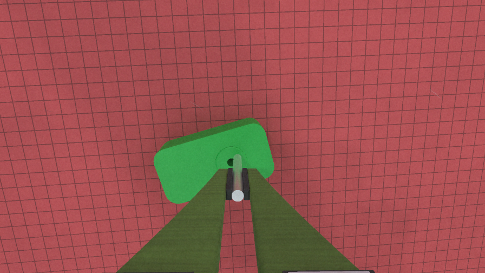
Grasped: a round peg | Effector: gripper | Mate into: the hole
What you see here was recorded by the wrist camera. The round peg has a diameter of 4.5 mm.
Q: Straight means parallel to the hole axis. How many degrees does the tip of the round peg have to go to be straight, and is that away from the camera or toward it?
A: 3°, toward the camera
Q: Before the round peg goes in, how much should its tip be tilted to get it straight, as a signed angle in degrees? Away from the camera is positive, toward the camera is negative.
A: -3°
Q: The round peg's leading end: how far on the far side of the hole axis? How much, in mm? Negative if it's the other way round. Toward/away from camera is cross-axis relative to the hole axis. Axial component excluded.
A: -3.8
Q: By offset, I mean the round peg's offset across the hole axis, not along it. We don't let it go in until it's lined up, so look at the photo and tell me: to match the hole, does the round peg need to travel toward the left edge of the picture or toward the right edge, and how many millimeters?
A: Toward the left edge, 3.8 mm
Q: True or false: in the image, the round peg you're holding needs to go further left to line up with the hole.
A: True
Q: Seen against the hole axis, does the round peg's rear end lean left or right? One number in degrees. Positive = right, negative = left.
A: -3
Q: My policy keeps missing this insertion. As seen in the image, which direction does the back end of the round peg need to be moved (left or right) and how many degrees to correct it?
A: Right, 3 degrees
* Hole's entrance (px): (231, 162)
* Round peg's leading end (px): (237, 157)
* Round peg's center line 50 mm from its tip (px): (237, 188)
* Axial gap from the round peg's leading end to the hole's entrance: 5.1 mm
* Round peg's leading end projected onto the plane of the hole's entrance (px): (237, 155)
